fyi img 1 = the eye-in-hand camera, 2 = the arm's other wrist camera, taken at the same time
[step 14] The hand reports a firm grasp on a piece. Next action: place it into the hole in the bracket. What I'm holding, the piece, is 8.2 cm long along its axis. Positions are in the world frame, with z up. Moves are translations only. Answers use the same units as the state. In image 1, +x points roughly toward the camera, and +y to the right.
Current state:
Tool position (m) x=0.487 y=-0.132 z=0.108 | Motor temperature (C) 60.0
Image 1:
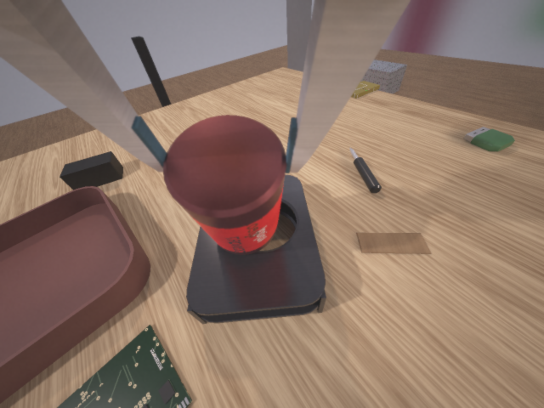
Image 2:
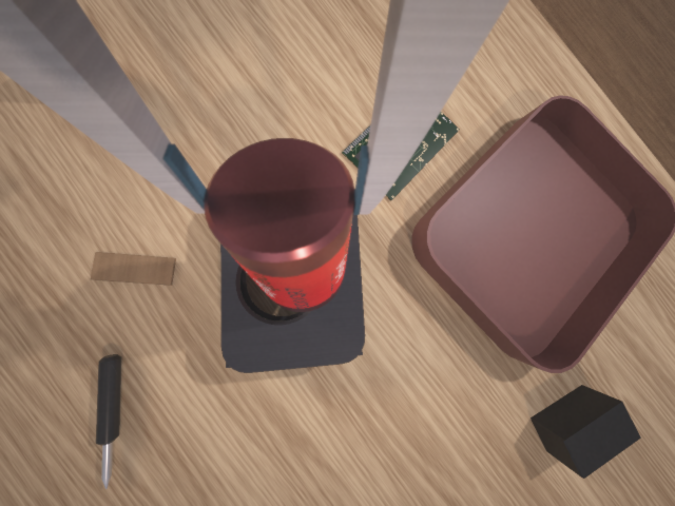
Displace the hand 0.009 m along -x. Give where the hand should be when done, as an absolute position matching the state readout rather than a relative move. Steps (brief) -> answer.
Now at x=0.487 y=-0.132 z=0.108
Move by x=-0.009 y=0.000 z=0.000
x: 0.487 - 0.009 = 0.478
y: -0.132 + 0.000 = -0.132
z: 0.108 + 0.000 = 0.108
=> x=0.478 y=-0.132 z=0.108

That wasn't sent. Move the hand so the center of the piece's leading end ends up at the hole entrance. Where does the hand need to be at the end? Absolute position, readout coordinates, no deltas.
x=0.482 y=-0.118 z=0.100
